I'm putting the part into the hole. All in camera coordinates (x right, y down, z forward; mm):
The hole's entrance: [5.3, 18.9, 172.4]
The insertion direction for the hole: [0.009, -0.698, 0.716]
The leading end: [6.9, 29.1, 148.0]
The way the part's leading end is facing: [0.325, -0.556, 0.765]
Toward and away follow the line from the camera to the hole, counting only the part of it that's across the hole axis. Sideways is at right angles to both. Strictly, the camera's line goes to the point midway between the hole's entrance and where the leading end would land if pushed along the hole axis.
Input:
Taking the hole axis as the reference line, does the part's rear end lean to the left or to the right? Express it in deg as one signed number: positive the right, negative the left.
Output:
-18.1
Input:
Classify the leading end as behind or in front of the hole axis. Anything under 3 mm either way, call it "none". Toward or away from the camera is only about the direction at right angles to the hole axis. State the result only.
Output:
in front
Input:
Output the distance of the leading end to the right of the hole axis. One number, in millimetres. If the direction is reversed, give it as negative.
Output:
2.2
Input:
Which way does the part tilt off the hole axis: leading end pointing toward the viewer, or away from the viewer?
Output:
away
